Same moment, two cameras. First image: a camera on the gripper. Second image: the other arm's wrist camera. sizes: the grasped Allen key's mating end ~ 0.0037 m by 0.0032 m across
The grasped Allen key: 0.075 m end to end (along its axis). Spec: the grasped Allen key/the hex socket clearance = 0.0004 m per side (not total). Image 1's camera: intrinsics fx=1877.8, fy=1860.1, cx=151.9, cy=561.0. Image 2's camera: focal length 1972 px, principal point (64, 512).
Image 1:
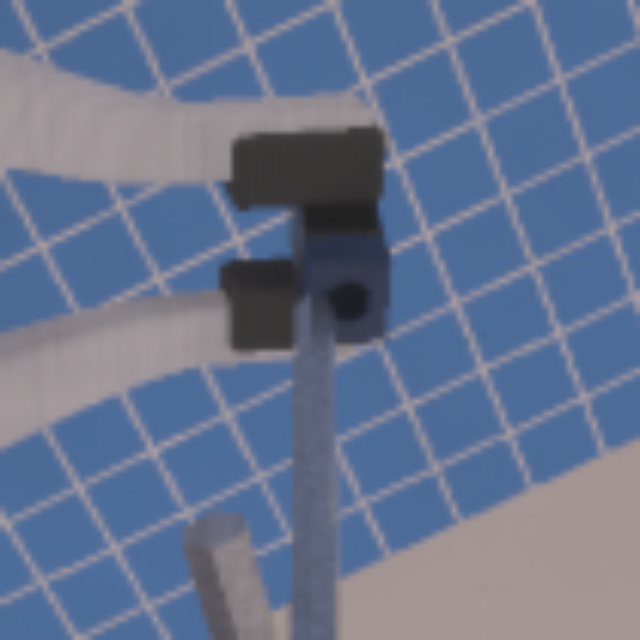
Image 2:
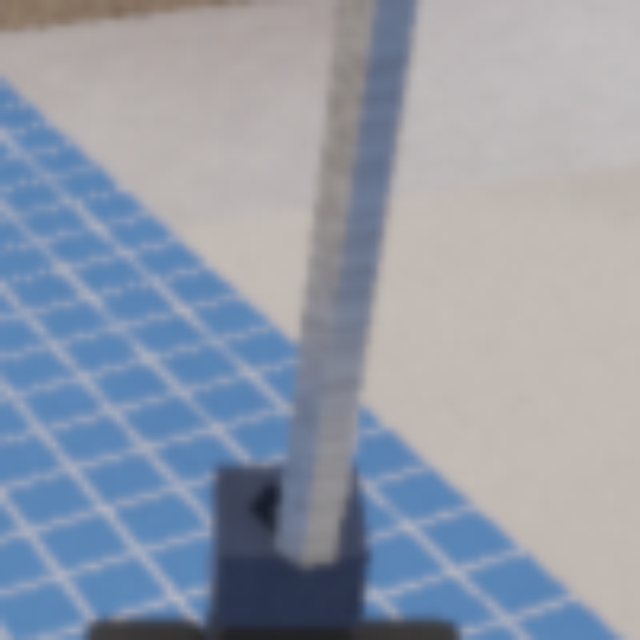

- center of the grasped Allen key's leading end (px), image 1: (314, 310)
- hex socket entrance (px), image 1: (348, 301)
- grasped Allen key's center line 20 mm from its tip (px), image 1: (314, 421)
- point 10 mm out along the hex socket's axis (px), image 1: (358, 352)
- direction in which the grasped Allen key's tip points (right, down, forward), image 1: [0.07, -0.57, 0.82]
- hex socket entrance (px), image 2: (290, 508)
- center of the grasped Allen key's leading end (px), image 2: (307, 544)
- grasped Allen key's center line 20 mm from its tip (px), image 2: (346, 254)
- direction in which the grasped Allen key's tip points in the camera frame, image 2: [0.00, 0.68, 0.74]
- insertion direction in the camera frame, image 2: [0.02, 0.73, 0.68]
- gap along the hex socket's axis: 0.3 mm
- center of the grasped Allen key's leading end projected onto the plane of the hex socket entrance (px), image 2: (307, 548)
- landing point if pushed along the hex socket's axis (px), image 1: (313, 309)

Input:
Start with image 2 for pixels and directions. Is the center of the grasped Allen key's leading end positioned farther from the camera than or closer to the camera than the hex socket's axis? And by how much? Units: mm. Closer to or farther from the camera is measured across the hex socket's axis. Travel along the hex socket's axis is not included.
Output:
3.0 mm closer

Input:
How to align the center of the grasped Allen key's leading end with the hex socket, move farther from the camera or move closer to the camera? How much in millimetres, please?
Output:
3.0 mm farther

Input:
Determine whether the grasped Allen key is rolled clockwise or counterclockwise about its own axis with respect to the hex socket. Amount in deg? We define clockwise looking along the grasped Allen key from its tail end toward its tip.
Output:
Can't tell exactly from this view: somewhere between 7.0° counterclockwise and 40.0° counterclockwise. I'd look again from closer, or from another side.

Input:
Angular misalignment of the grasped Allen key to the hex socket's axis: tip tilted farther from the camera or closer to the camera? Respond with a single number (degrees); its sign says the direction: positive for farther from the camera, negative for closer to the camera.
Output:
4.0
